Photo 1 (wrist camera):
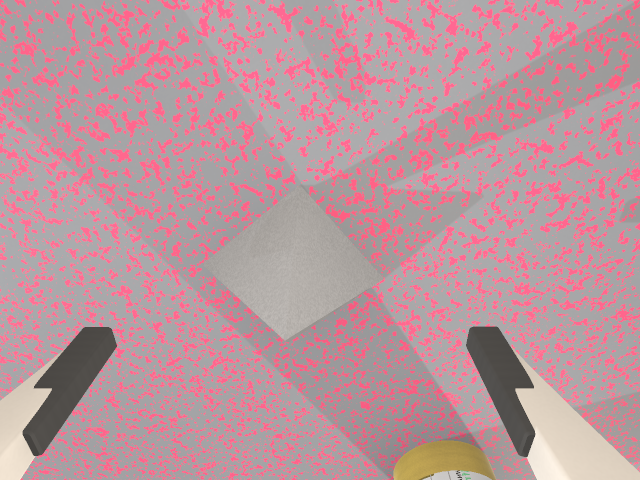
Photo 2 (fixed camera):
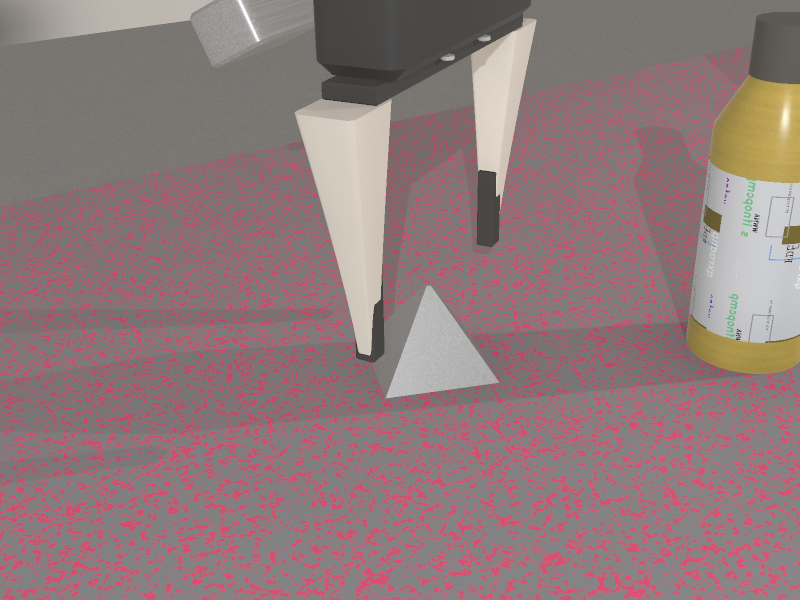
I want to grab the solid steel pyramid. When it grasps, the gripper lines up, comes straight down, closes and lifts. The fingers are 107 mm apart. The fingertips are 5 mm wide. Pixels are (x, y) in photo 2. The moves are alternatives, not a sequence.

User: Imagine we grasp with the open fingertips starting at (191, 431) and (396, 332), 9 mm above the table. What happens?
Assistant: A finger hits the solid steel pyramid on the way in.

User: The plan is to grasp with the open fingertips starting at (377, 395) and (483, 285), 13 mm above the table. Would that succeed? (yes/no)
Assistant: no
